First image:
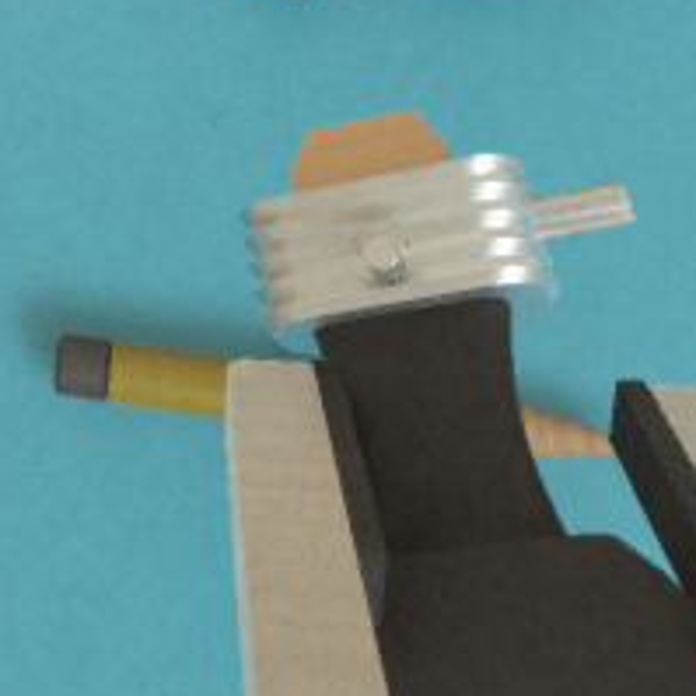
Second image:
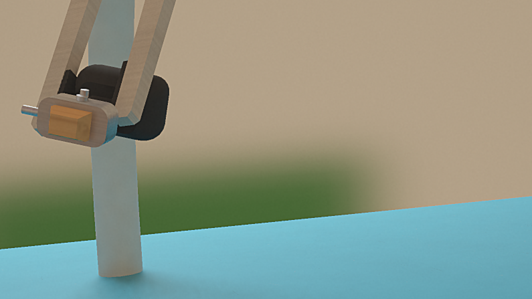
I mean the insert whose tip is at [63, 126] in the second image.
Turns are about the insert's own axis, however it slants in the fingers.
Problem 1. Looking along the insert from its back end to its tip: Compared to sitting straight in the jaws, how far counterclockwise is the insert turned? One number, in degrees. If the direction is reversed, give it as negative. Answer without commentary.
+19.8
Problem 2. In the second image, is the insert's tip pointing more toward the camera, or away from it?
Toward
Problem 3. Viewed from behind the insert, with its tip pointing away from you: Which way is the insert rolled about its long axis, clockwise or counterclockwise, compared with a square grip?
Counterclockwise
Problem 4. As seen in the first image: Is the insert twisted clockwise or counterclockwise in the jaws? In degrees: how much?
Counterclockwise, 19.8 deg
